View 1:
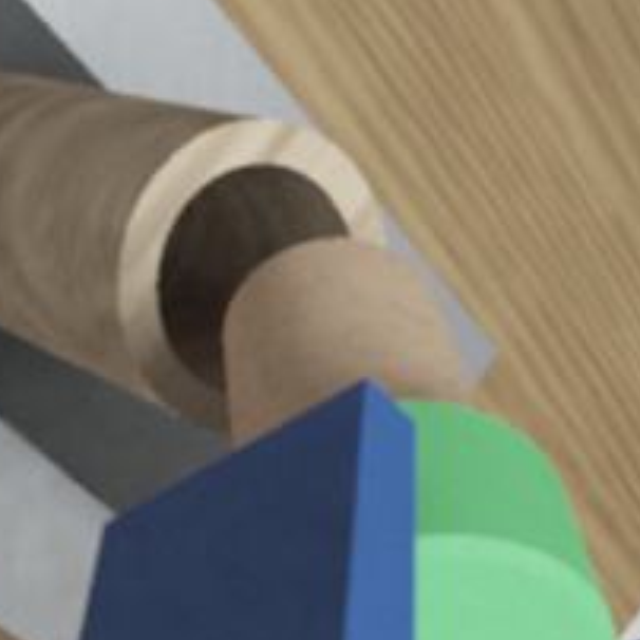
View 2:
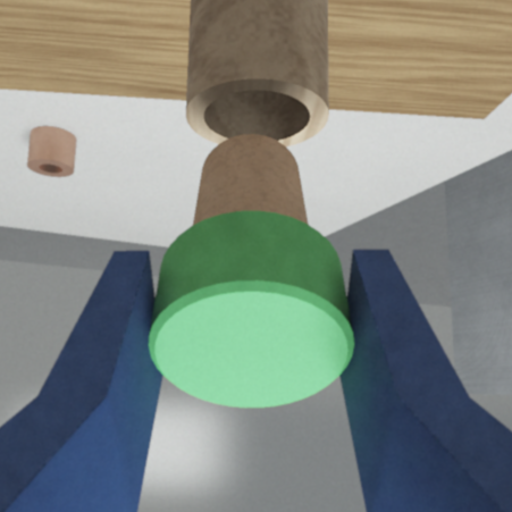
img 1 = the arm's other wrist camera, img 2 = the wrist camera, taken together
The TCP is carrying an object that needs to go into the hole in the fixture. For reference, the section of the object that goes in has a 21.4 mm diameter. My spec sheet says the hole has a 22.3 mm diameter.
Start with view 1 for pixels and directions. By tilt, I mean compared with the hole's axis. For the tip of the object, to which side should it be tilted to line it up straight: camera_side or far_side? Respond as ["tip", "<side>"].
["tip", "camera_side"]

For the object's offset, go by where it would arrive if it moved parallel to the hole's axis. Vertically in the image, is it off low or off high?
Low

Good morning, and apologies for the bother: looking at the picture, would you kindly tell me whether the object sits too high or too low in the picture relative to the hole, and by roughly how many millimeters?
Too low, by 2.2 mm

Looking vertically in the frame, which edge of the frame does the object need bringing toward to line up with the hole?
The top edge

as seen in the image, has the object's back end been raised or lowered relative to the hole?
it's been lowered.
